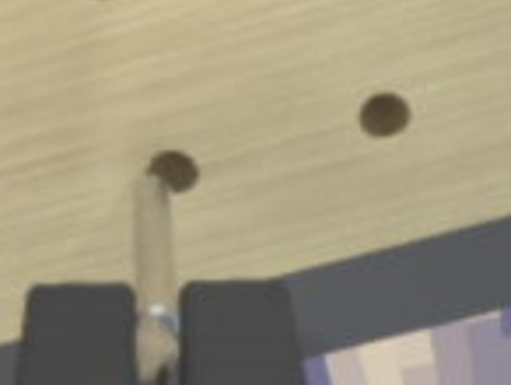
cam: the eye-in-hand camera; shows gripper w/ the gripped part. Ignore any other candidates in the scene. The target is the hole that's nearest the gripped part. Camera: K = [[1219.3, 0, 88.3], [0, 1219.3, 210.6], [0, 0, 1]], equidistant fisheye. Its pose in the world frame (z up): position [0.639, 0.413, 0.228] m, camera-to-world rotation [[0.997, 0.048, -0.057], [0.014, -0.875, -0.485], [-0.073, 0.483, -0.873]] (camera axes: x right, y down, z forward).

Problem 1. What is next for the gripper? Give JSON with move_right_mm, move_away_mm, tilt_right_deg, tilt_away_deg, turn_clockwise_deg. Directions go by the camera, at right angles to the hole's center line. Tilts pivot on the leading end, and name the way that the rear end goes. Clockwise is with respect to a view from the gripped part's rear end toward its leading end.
{"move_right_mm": 1.8, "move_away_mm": -0.9, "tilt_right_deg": -3, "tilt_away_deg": 0, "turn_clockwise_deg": 0}
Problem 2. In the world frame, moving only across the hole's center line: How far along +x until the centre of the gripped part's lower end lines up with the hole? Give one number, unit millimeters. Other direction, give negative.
1.8
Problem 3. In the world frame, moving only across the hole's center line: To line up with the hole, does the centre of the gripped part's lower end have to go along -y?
no
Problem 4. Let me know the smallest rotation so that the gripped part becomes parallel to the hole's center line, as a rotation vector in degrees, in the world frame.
[0, -3, 0]
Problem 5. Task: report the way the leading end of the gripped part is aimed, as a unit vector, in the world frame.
[-0.05, 0.00, -1.00]
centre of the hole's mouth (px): (171, 174)
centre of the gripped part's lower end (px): (151, 190)
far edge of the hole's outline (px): (170, 195)
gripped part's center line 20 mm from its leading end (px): (156, 305)
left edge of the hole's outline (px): (147, 172)
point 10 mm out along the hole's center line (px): (170, 225)
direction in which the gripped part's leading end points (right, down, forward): [0.03, -0.48, 0.87]
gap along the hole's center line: 1.8 mm
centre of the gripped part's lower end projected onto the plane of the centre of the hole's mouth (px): (152, 181)
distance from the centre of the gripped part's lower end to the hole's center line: 2.1 mm
